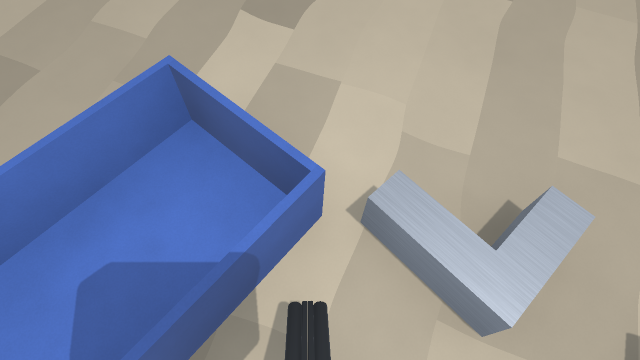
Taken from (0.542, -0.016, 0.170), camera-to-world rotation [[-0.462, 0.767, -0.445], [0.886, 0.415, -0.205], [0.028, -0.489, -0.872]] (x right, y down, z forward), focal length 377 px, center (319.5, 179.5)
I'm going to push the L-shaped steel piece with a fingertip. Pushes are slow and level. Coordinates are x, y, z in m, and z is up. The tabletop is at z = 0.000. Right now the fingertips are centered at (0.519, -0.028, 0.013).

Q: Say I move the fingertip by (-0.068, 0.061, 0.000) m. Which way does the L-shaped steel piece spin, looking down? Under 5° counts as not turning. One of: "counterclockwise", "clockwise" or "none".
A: none

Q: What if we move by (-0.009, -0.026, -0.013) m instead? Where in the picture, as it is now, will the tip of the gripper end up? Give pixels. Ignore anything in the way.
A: (265, 274)
